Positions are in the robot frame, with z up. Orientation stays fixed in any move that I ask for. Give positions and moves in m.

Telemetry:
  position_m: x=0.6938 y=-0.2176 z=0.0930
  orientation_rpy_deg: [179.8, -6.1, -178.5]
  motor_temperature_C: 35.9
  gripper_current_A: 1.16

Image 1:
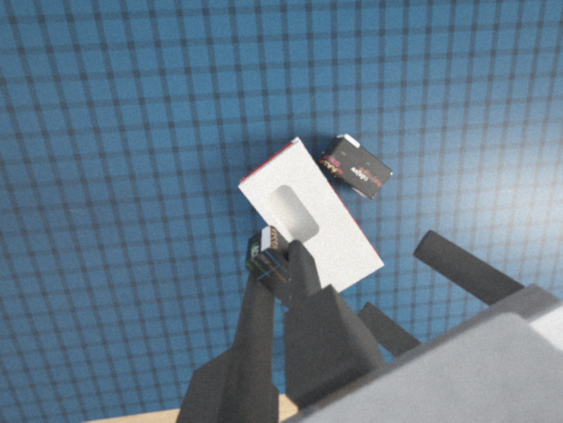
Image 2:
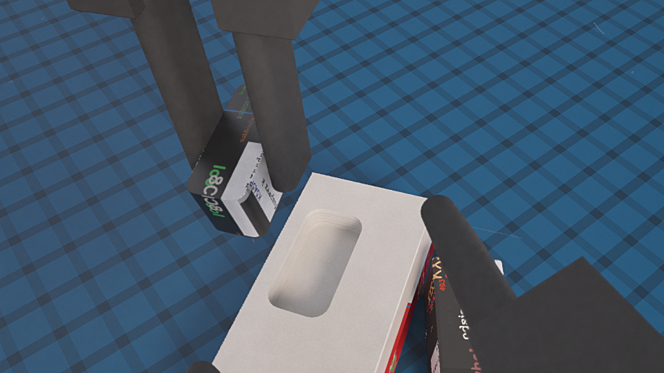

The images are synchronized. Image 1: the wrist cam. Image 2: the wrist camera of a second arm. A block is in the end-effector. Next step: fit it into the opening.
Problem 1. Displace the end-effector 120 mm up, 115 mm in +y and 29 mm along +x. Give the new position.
x=0.7228 y=-0.1026 z=0.2130
